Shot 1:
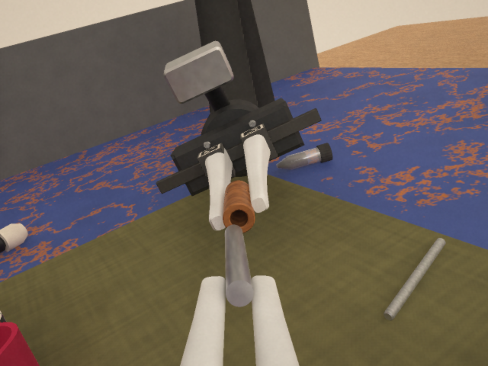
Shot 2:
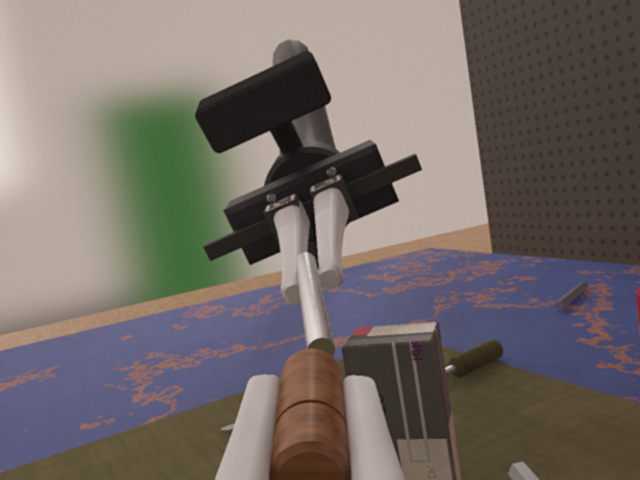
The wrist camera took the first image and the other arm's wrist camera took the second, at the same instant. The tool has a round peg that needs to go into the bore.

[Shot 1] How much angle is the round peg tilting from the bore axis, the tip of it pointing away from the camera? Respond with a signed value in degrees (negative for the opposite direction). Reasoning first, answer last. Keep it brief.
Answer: Tip at (233, 233)
50 mm back along its center line: (238, 283)
If it were straight, that would be at (232, 307)
The difference has a component of 23.7 px nearer to the camera
At about 3.59 px/mm, that's 23.7 / 3.59 = 6.6 mm
Its tail end leans asin(6.6 / 50) = 8° that way, so its tip points further from the camera
Final answer: 8
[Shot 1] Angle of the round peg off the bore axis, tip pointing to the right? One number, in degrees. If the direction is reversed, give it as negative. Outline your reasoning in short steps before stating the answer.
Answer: Tip at (233, 233)
50 mm back along its center line: (238, 283)
If it were straight, that would be at (232, 307)
The difference has a component of 5.9 px to the right
At about 4.0 px/mm, that's 5.9 / 4.0 = 1.5 mm
Its tail end leans asin(1.5 / 50) = 2° that way, so its tip points to the left
Final answer: -2
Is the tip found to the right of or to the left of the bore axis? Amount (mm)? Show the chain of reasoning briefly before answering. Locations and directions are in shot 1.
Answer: Tip at (233, 233), bore at (238, 219)
Gap along the axis ≈ 13.0 mm
Pushed straight in, it lands at (233, 220)
Its miss has a component of 5.1 px to the left
Scale that way ≈ 2.57 px/mm
Offset = 5.1 / 2.57 = 2.0 mm
Final answer: Left, 2.0 mm
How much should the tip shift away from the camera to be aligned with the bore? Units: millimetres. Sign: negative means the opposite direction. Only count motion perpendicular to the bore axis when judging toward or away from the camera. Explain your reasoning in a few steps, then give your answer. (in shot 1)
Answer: Shot 1: tip at (233, 233), bore at (238, 219)
Shot 2: tip at (321, 350), bore at (311, 375)
Let g be the gap along the axis, d the offset away from shot 1's camera, and s the offset to the right in shot 1
s ≈ -2.0 mm
In shot 1 it looks 5.1 mm out along the axis: 0.34 g + 0.94 d + 0.02 s = 5.1
In shot 2 it looks 5.8 mm out along the axis: 0.44 g - 0.82 d - 0.38 s = 5.8
Solving: g = 12.9 mm, d = 0.8 mm
Final answer: -0.8
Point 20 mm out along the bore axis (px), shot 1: (239, 238)
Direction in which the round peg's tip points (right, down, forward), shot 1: [-0.05, -0.13, 0.99]
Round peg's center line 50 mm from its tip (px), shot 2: (306, 269)
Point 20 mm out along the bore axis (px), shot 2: (312, 338)
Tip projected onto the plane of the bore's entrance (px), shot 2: (321, 375)
